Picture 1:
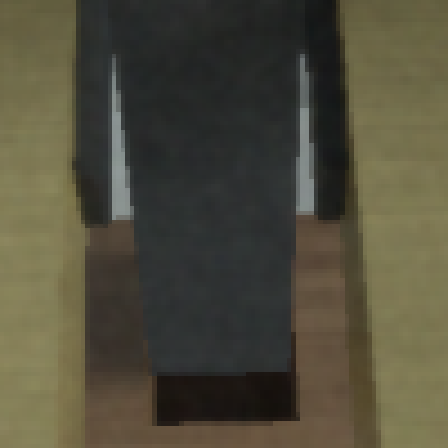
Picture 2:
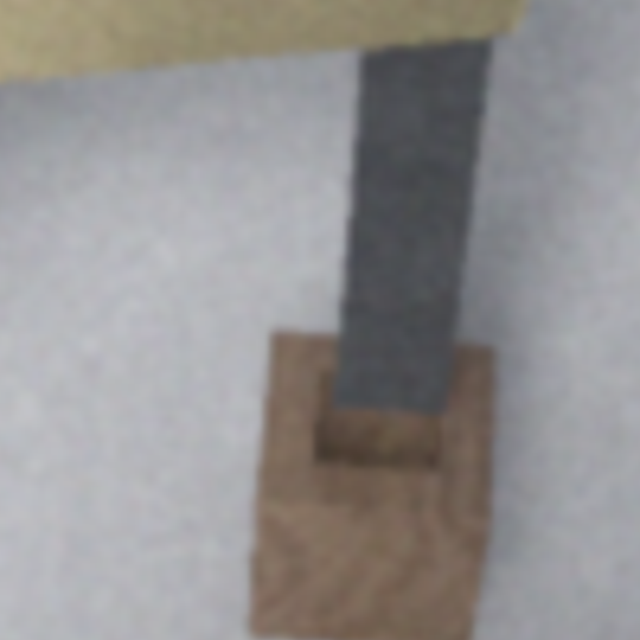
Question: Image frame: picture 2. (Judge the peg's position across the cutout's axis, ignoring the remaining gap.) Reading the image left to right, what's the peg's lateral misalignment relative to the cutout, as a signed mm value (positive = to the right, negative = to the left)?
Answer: +0.8 mm
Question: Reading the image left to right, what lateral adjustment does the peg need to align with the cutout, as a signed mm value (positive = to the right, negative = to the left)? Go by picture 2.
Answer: -0.8 mm
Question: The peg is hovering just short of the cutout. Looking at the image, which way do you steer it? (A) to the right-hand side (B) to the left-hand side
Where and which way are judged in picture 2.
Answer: B
